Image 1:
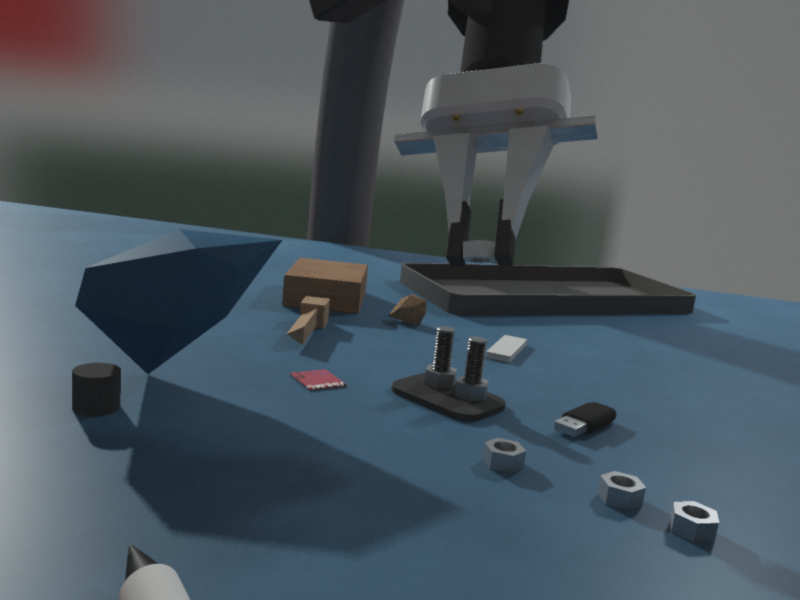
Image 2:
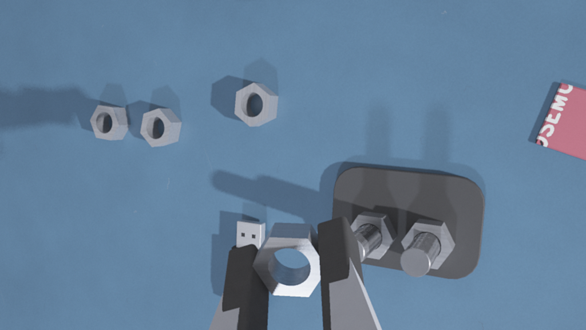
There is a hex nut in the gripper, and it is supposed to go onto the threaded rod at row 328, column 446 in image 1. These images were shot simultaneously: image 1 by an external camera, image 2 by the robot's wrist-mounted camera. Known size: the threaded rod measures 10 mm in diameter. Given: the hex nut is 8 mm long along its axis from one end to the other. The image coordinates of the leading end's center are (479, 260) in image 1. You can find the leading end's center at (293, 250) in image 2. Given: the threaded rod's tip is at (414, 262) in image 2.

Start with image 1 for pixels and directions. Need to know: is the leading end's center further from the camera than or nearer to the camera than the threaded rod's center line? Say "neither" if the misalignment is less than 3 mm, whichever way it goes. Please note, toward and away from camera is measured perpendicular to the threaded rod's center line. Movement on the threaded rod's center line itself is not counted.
nearer
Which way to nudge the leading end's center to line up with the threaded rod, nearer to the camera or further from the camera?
further
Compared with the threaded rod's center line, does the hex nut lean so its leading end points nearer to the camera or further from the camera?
nearer
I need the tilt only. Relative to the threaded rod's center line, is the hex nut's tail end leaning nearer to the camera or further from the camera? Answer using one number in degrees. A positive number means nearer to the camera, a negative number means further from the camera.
-20
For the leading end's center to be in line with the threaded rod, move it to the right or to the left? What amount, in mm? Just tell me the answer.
13.1 mm left
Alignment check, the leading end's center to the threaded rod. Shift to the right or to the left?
left
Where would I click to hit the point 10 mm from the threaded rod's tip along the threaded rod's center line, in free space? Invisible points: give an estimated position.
(448, 310)
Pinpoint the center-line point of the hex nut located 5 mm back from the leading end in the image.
(480, 250)
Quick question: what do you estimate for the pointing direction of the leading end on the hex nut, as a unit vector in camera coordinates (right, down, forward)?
[-0.03, 0.99, -0.13]
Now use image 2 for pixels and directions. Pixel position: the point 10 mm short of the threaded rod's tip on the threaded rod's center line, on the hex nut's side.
(409, 271)
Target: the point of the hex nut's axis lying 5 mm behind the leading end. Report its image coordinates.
(291, 260)
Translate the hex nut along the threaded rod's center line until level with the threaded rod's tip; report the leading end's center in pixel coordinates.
(345, 219)
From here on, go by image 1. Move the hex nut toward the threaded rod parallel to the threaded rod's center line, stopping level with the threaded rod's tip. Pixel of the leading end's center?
(469, 343)
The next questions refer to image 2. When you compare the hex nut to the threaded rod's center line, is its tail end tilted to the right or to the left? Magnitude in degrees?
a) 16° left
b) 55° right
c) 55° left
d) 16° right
d
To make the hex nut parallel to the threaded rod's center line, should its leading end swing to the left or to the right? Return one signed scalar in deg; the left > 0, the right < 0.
-16
